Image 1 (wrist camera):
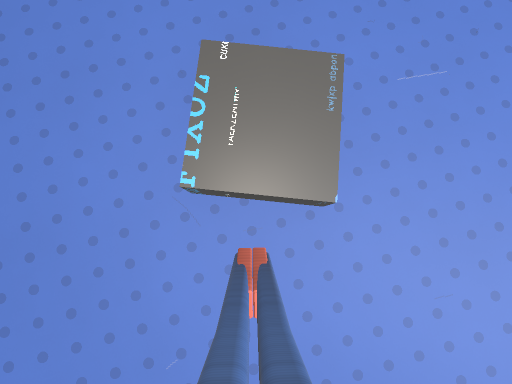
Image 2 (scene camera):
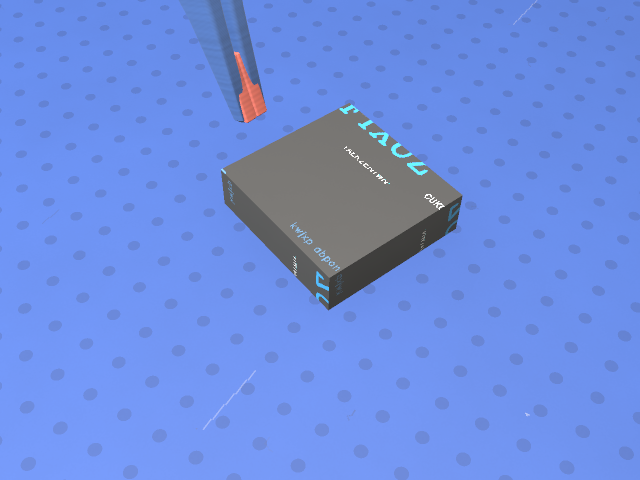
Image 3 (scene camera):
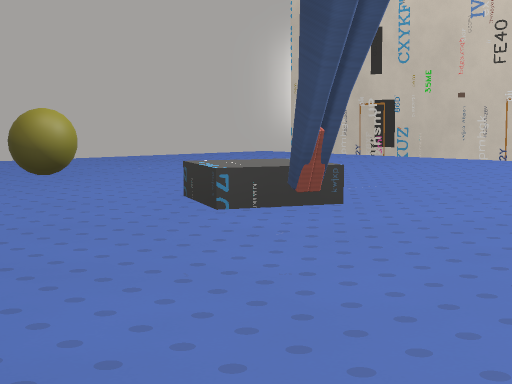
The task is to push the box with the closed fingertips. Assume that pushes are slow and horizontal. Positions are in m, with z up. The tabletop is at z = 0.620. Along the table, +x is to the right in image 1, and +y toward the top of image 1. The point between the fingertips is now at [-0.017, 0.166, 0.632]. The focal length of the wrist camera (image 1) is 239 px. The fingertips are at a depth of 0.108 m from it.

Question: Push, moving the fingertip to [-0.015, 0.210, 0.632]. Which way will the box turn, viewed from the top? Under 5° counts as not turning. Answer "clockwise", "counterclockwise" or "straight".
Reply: straight

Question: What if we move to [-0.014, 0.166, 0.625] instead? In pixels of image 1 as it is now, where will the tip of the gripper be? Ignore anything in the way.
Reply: [257, 256]
